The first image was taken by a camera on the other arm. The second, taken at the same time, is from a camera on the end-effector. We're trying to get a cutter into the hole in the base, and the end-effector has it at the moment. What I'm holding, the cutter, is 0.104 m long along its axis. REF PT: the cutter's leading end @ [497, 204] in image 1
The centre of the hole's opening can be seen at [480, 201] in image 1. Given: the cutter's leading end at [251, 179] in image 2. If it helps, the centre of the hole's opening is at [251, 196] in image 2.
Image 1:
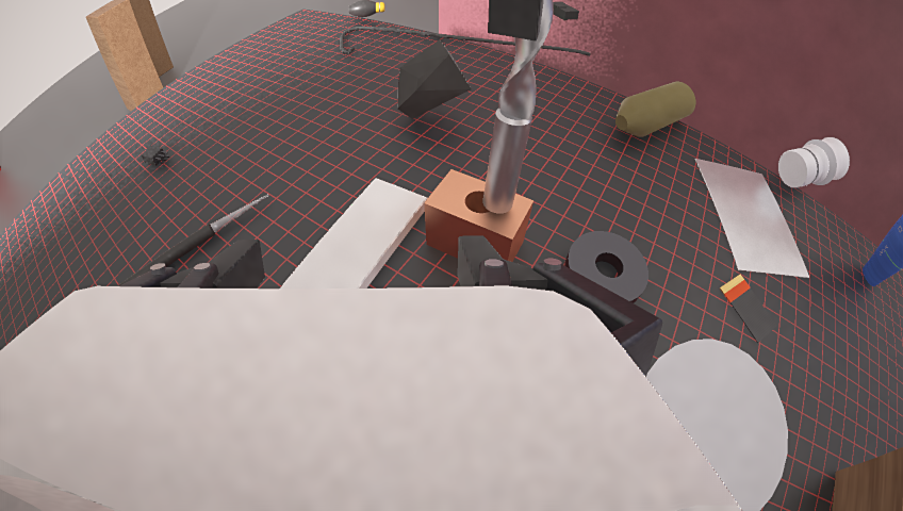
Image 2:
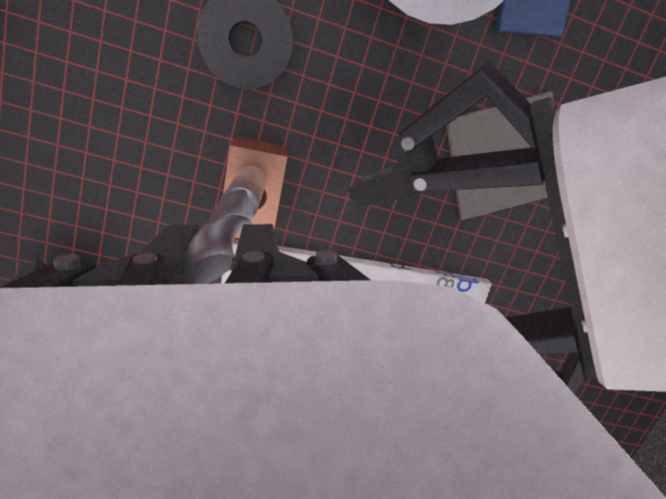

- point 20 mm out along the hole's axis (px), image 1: [483, 167]
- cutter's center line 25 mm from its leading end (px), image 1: [506, 159]
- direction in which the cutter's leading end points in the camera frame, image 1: [-0.05, 0.60, 0.80]
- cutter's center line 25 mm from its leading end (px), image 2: [245, 192]
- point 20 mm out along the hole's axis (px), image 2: [248, 208]
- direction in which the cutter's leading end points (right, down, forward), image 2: [-0.07, -0.33, 0.94]
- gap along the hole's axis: 1 mm
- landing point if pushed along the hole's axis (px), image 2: [251, 179]
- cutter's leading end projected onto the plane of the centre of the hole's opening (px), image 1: [497, 206]
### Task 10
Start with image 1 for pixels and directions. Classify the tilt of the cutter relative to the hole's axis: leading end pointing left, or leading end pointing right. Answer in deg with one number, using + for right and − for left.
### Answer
-2
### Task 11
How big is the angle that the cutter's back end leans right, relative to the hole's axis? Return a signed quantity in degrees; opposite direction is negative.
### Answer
+2
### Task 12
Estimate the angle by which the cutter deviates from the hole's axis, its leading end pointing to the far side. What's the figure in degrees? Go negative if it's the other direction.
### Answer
-1
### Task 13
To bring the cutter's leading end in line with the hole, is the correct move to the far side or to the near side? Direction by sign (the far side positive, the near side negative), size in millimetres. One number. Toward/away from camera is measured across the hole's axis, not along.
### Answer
+1
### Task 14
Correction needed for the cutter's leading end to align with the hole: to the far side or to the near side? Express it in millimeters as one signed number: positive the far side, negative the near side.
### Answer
+1
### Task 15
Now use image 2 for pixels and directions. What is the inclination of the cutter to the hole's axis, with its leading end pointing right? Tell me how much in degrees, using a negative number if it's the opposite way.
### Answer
+2
